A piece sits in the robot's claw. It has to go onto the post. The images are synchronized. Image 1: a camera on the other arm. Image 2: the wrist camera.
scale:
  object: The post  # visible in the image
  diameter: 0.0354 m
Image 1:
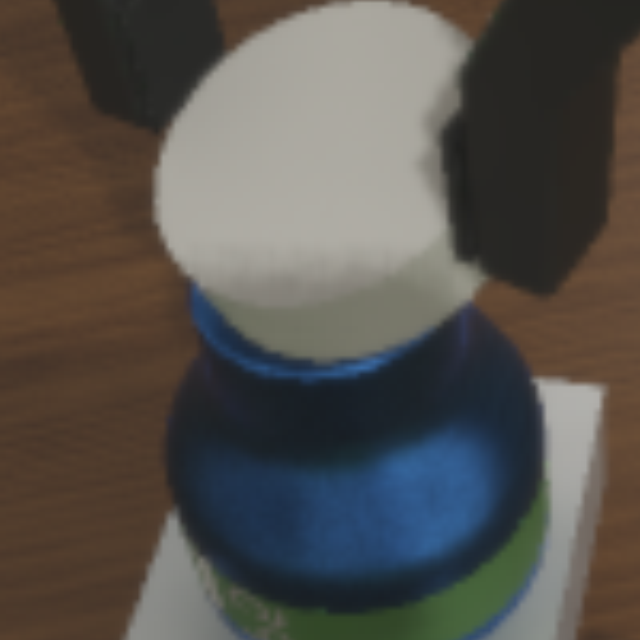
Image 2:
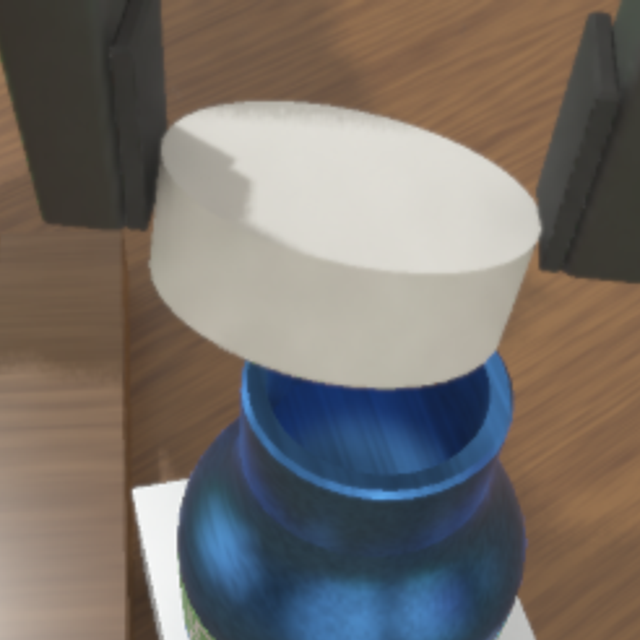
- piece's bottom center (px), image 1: [359, 205]
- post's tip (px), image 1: [322, 267]
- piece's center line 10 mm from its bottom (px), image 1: [329, 159]
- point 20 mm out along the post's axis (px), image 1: [303, 153]
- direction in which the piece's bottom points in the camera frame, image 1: [0.21, 0.44, 0.87]
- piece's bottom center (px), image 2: [327, 288]
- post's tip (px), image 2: [378, 383]
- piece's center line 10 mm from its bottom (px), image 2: [347, 204]
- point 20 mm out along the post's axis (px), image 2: [400, 262]
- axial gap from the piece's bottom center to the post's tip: 15.0 mm
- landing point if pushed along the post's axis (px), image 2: [318, 376]
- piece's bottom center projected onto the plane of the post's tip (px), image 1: [372, 290]

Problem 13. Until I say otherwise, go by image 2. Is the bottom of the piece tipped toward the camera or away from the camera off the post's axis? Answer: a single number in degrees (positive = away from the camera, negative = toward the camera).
-17

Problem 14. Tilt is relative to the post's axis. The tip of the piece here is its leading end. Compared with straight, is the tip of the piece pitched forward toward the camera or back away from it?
The tip is pitched forward toward the camera.

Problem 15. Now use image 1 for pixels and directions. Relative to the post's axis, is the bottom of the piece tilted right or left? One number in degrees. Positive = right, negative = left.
16

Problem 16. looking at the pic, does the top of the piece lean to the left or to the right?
left
